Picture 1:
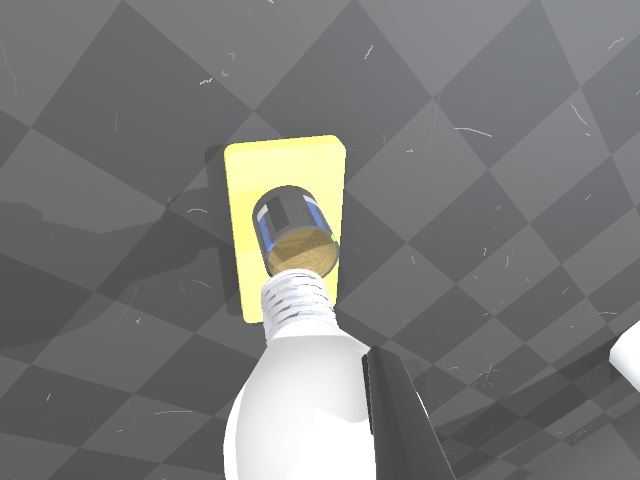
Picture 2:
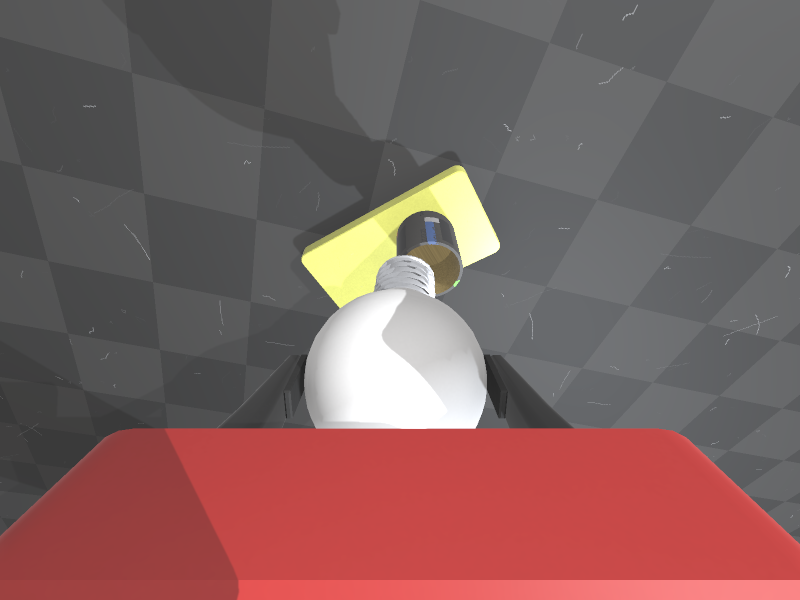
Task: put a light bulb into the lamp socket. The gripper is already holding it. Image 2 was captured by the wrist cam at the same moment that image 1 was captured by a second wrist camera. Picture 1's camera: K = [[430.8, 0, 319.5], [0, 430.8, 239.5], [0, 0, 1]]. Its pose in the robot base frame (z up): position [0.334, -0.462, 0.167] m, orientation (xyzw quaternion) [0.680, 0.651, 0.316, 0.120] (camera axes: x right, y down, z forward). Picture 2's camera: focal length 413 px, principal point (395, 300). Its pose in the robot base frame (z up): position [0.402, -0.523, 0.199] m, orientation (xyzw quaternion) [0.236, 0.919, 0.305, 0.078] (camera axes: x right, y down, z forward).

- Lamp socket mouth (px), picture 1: (303, 258)
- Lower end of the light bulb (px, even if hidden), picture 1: (292, 291)
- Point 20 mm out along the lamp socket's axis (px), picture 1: (316, 292)
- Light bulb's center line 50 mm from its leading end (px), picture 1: (321, 412)
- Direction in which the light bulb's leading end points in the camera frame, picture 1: [-0.21, -0.62, 0.75]
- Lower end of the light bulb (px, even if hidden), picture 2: (405, 279)
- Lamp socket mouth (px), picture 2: (429, 270)
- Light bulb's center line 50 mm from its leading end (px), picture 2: (397, 358)
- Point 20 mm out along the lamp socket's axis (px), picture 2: (433, 296)
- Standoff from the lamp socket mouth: 8 mm
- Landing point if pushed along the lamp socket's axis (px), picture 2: (405, 270)
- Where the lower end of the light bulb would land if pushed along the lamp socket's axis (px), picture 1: (288, 278)
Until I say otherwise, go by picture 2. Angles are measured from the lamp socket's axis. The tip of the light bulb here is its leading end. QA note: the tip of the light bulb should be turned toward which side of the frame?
Left
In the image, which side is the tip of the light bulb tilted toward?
Right
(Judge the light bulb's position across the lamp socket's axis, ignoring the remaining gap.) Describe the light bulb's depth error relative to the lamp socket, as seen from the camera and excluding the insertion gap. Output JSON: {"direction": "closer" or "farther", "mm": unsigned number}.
{"direction": "closer", "mm": 2}
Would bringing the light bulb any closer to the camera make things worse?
Yes
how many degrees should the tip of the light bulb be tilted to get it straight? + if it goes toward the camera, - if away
+1.8°
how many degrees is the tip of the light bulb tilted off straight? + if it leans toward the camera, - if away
-1.8°
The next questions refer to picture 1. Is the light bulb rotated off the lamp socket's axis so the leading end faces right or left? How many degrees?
Right, 4.1 deg
